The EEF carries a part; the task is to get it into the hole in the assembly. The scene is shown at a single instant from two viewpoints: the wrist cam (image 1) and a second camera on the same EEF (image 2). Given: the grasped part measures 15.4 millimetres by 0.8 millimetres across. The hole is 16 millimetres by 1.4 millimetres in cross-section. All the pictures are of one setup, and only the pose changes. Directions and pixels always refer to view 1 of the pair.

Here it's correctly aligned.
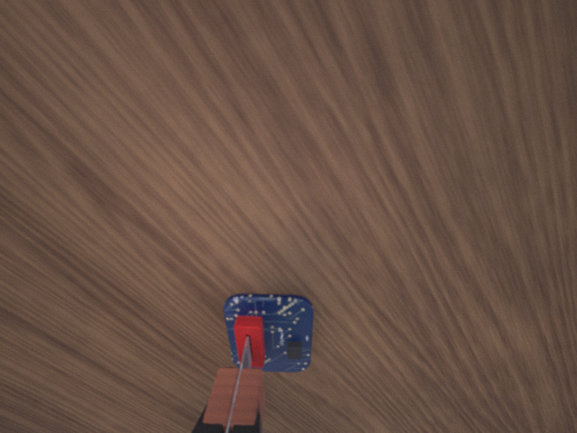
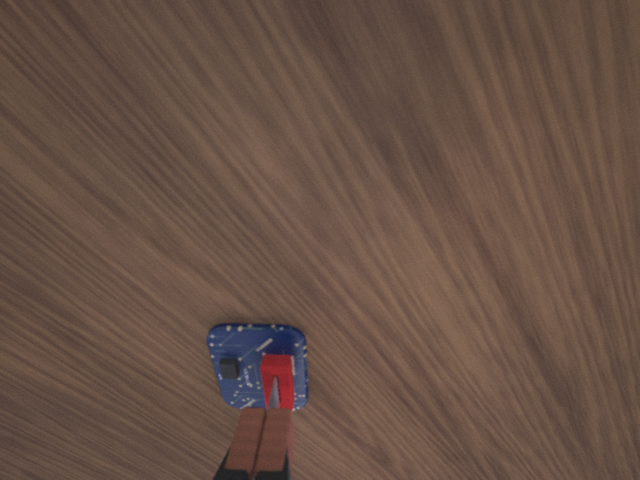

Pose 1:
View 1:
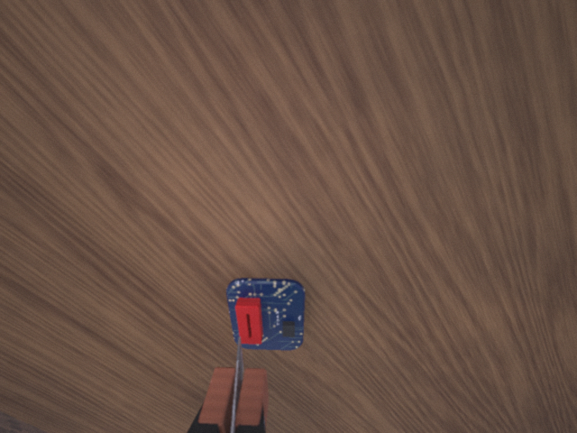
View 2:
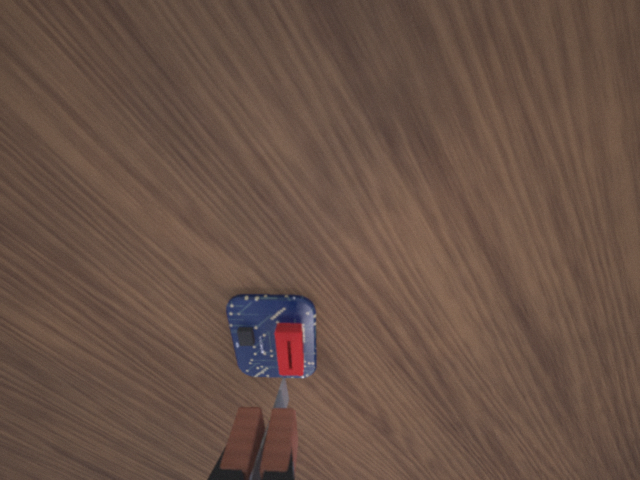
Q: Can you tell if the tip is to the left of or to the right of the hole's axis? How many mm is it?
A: left, 1 mm
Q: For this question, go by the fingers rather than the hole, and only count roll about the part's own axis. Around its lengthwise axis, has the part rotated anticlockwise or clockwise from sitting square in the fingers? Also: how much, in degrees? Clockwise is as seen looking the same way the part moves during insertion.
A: anticlockwise, 1 degree
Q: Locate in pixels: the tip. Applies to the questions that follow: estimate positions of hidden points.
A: [241, 351]
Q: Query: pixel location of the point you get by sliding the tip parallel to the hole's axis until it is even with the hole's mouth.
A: [247, 324]

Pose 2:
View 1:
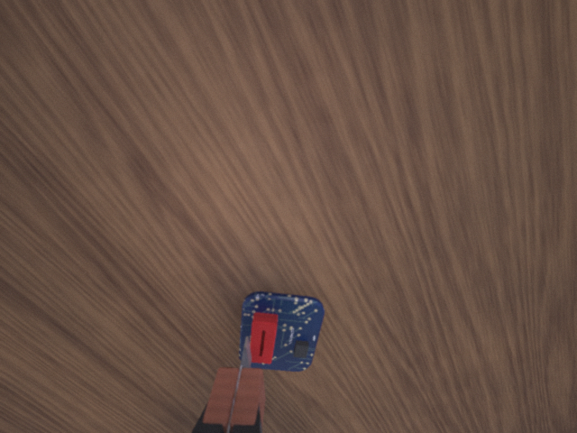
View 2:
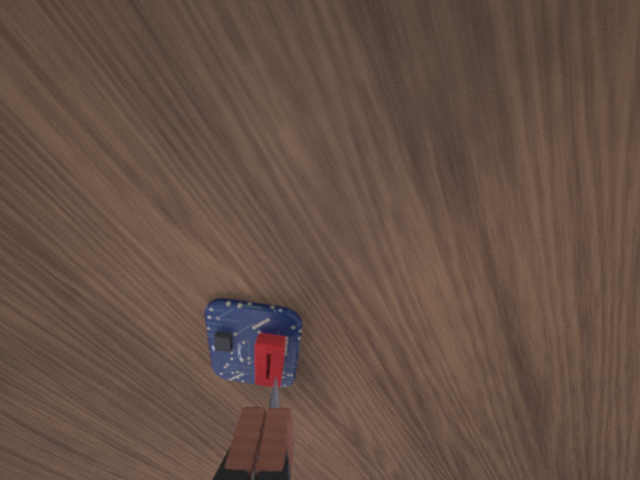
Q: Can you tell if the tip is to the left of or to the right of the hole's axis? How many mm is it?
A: left, 5 mm
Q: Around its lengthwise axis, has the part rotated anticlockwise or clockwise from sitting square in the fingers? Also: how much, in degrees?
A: 0 degrees
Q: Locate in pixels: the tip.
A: [249, 348]
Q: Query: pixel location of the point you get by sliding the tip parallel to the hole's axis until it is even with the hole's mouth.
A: [251, 335]
